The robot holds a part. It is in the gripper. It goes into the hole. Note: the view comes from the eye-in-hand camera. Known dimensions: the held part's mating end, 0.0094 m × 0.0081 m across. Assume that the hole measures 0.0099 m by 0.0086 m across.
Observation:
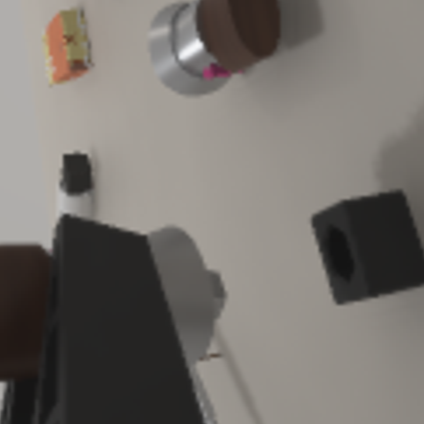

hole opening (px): [338, 254]
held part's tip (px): [211, 293]
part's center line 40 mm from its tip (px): [5, 309]
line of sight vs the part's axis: 53.3°
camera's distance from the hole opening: 15.8 cm
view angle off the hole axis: 64.3°

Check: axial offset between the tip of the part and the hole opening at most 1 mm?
no
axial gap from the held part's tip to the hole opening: 20.0 mm
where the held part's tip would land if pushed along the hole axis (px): [313, 272]

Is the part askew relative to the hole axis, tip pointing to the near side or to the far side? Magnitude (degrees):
far side, 19.4°

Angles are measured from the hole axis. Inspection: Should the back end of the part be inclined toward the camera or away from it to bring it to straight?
The back end should be inclined 19.4° away from the camera.

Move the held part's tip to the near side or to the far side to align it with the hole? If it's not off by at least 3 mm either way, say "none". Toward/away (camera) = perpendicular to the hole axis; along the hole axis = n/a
near side

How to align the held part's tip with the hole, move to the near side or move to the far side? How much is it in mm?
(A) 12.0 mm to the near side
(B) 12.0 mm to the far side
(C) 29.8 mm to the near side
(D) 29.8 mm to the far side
A

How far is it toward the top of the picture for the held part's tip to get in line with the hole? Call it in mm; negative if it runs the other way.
2.2

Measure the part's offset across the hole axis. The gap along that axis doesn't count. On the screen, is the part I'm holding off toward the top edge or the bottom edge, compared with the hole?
bottom

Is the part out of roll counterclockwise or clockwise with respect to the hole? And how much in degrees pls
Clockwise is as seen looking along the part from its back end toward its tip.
Can't tell exactly from this view: somewhere between 10.0° counterclockwise and 40.0° counterclockwise. I'd look again from closer, or from another side.

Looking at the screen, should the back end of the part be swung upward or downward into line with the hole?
downward
